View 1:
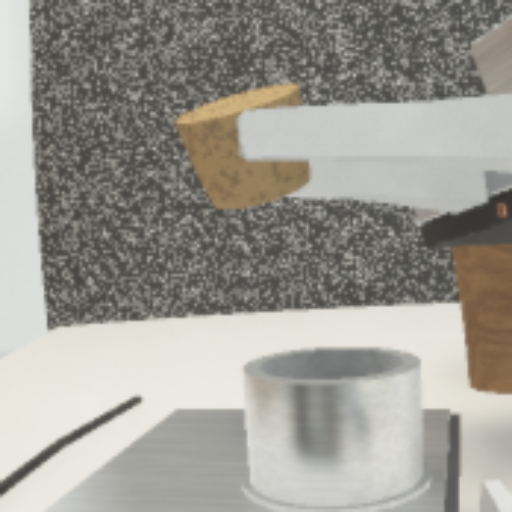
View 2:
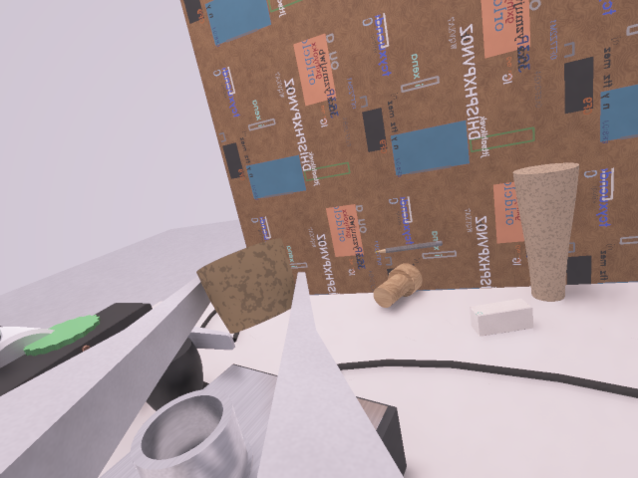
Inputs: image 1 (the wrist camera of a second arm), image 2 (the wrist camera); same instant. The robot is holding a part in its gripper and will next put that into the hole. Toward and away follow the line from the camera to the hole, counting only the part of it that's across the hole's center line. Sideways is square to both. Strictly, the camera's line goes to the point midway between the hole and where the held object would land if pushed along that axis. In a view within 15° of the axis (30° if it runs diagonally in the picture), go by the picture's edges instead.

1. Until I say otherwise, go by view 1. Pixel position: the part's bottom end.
[261, 189]

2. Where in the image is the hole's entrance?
[331, 363]

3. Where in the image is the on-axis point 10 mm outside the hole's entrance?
[329, 318]

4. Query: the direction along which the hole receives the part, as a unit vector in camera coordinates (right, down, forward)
[0.04, 0.97, 0.26]

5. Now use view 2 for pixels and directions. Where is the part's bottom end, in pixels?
[265, 317]

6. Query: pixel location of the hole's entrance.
[183, 424]

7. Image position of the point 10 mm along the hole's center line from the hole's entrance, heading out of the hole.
[176, 403]

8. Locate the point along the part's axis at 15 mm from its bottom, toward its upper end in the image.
[250, 279]

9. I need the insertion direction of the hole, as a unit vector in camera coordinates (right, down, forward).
[0.20, 0.95, 0.25]

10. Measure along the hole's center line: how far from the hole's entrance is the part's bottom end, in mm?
40.0 mm

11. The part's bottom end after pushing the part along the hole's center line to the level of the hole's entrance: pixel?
[289, 405]

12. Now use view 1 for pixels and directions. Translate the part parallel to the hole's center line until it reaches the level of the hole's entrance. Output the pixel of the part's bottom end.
[269, 336]

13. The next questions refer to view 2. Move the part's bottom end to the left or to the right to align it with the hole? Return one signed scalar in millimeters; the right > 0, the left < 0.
-39.7

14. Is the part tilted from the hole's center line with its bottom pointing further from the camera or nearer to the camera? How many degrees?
21.0 deg nearer

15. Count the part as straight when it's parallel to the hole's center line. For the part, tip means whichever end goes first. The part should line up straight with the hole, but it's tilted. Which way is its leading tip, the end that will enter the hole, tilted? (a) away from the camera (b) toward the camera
b

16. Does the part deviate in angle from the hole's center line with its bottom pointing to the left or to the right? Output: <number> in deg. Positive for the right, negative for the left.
3.5

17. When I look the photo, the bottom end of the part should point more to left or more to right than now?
left
